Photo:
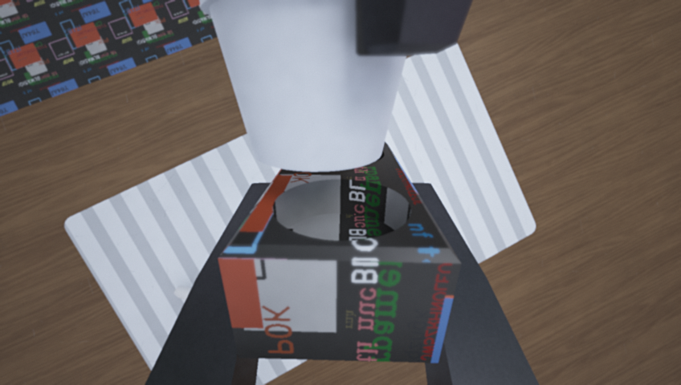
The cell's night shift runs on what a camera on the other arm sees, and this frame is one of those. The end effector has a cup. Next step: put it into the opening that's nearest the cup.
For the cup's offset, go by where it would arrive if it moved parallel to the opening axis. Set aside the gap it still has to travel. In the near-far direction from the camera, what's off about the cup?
It's too far from the camera.
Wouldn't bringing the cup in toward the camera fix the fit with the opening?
Yes
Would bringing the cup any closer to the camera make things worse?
No
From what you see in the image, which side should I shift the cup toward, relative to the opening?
The right
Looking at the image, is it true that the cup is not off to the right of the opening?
Yes
